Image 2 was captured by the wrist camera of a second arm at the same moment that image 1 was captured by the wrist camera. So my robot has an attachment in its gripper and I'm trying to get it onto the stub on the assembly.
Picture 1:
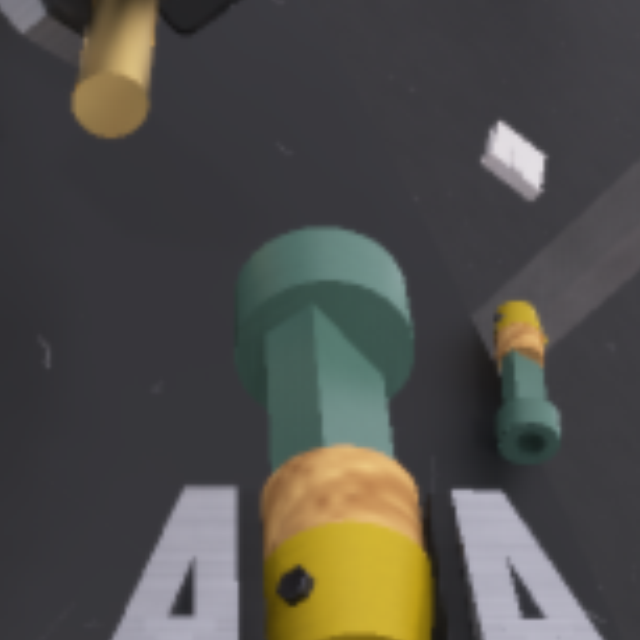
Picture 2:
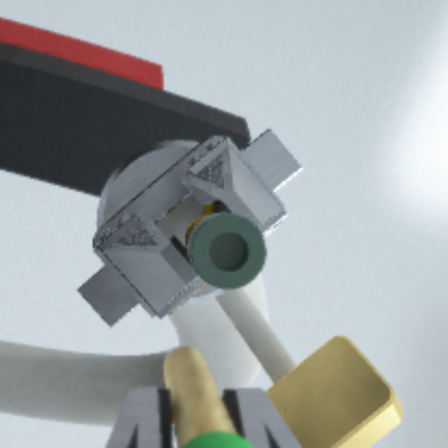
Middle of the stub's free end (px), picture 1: (110, 105)
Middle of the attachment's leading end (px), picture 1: (319, 297)
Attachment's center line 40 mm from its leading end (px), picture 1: (345, 583)
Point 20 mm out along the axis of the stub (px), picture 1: (98, 194)
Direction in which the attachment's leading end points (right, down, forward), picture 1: [-0.01, -0.74, 0.67]
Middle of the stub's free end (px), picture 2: (184, 367)
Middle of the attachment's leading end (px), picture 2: (229, 252)
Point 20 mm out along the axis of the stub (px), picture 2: (178, 347)
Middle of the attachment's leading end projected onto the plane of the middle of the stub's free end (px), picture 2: (246, 262)
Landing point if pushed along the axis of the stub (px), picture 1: (308, 168)
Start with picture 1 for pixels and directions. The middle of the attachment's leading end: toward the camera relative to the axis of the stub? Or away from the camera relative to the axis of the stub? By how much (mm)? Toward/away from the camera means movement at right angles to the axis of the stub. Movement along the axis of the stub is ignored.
Away, 7.8 mm
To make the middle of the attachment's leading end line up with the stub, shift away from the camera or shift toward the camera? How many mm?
Toward, 7.8 mm
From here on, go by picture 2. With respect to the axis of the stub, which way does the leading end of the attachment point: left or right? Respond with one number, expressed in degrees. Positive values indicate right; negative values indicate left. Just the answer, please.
0
